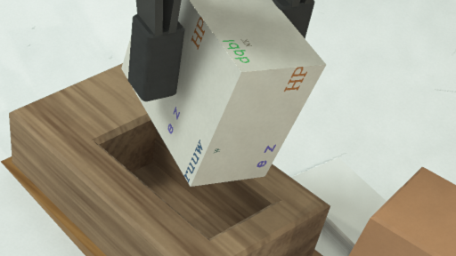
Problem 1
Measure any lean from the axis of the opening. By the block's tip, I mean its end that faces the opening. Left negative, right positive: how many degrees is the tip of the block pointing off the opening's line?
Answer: -11°
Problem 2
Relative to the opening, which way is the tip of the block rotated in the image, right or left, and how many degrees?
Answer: Left, 11 degrees
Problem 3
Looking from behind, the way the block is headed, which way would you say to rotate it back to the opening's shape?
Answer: Counterclockwise.
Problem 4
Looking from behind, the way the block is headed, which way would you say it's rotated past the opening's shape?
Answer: Clockwise.
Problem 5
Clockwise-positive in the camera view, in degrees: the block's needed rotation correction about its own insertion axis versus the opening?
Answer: -16°
